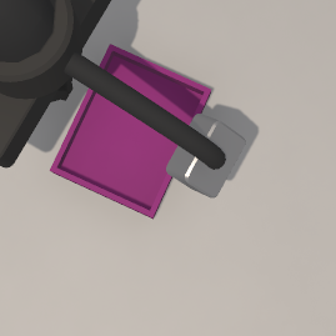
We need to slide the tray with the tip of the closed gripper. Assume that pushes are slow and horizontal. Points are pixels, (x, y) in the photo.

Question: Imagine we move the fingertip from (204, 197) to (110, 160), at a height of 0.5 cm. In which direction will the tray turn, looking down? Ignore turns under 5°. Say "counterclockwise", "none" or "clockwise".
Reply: clockwise
